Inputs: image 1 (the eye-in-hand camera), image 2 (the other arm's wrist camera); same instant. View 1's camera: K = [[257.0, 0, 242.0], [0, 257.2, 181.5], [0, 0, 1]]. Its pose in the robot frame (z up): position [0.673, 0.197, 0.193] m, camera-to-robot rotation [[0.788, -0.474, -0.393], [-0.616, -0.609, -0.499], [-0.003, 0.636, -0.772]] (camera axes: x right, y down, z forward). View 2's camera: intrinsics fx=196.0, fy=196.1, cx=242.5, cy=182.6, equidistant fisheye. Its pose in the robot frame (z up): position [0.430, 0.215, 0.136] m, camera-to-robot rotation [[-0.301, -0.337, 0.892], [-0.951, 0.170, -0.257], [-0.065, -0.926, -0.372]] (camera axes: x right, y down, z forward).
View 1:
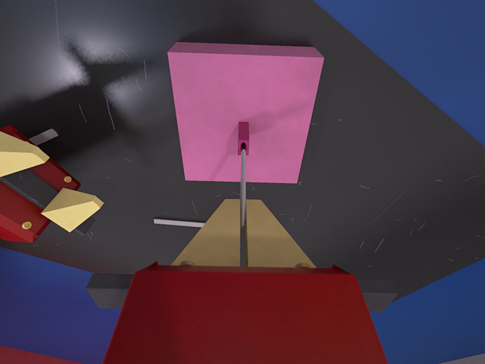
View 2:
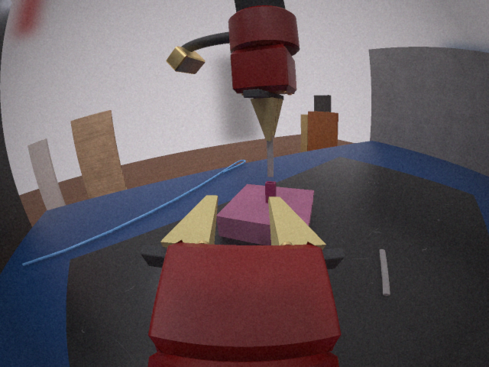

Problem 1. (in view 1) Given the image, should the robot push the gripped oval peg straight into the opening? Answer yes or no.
Yes. It's lined up and straight, so push it straight in.

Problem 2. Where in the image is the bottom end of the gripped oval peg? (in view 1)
(243, 154)

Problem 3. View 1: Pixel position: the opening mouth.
(243, 148)

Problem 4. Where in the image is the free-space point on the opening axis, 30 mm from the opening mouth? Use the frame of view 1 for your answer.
(243, 177)

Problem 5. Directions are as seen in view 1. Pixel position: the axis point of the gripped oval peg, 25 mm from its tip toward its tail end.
(243, 179)

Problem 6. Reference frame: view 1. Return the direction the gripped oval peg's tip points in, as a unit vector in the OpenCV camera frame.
[0.01, -0.64, 0.77]

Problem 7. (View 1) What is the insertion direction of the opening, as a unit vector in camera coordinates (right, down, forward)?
[0.00, -0.64, 0.77]

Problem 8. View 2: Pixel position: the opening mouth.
(270, 182)

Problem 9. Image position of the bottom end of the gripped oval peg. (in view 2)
(270, 176)

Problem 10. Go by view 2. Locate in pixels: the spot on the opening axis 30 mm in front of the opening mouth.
(270, 156)

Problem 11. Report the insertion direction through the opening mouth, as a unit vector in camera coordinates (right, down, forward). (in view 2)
[0.06, 0.93, 0.37]

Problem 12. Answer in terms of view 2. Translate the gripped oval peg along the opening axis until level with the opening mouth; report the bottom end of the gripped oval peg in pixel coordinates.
(270, 182)

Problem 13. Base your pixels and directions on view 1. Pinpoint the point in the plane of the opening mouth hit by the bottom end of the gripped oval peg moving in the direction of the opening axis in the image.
(243, 148)

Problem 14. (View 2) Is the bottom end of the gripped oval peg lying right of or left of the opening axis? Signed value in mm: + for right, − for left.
-0.1
